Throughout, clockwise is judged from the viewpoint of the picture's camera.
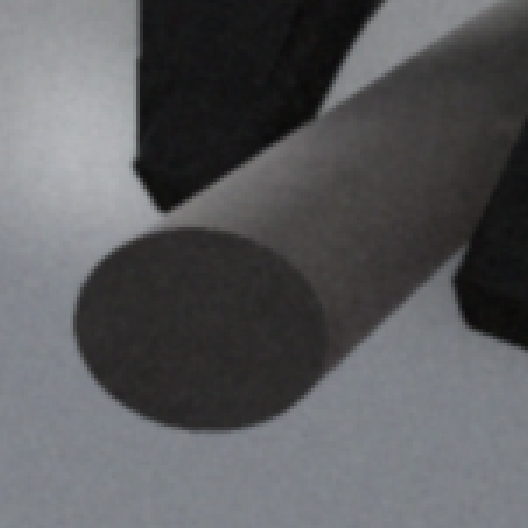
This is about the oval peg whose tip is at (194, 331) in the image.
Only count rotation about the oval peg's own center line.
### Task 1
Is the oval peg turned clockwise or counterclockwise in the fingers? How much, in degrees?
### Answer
30.9° counterclockwise
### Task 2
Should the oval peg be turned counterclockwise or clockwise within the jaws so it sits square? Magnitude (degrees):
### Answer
30.9° clockwise
